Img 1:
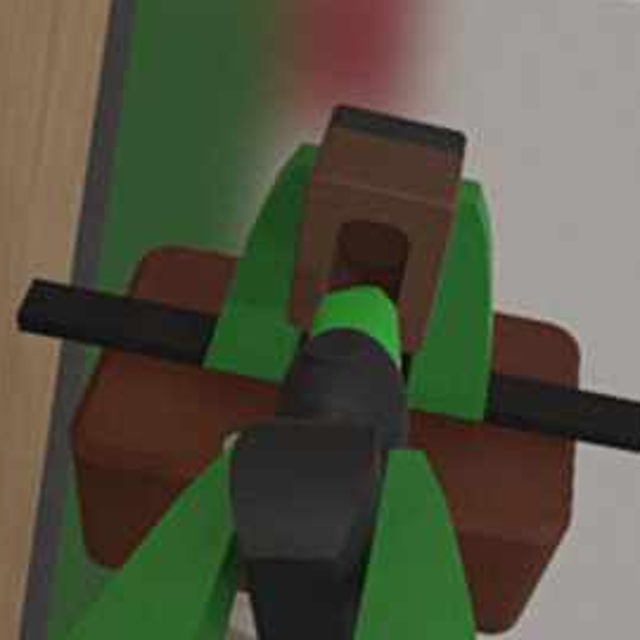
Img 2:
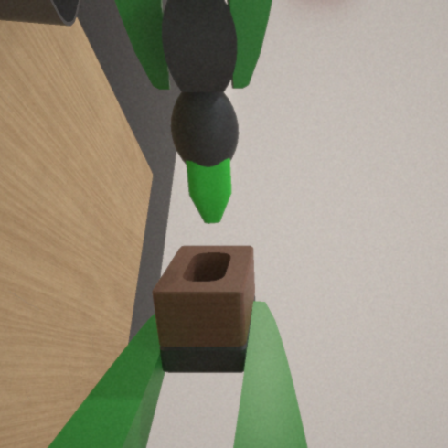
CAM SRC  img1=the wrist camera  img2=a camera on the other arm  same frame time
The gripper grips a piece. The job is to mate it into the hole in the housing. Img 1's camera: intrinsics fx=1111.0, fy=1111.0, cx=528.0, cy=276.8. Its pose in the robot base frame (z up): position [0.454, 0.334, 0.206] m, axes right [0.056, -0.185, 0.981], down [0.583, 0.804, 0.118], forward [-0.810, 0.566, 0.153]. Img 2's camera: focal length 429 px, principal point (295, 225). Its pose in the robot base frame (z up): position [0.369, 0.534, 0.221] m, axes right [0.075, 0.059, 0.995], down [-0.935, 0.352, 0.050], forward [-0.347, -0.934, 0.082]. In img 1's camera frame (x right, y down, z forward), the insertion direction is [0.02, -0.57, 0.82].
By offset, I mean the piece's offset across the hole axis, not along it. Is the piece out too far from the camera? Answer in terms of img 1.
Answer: No

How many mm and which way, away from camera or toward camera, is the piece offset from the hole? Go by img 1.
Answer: 3 mm toward the camera.

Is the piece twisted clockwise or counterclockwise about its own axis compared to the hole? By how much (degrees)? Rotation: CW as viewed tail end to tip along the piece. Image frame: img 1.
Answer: counterclockwise, 13°

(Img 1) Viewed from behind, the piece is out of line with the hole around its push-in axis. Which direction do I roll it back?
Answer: Clockwise
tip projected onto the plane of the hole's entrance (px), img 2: (215, 261)
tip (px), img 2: (212, 219)
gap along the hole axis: 12 mm

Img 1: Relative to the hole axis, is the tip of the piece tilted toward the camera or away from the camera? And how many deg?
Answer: 0°

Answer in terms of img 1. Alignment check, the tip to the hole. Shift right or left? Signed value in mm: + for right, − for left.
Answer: -1
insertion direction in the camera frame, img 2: [0.00, 0.94, 0.35]
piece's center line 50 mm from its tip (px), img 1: (301, 599)
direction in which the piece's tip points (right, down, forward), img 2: [0.00, 0.94, 0.35]
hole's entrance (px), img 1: (368, 269)
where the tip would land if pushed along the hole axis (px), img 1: (380, 257)
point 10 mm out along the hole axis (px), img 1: (358, 309)
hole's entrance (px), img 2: (208, 266)
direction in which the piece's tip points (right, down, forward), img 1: [0.02, -0.57, 0.82]
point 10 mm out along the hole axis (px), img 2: (205, 230)
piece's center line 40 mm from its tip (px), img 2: (199, 52)
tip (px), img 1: (369, 306)

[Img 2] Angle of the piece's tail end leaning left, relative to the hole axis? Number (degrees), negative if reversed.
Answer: 0
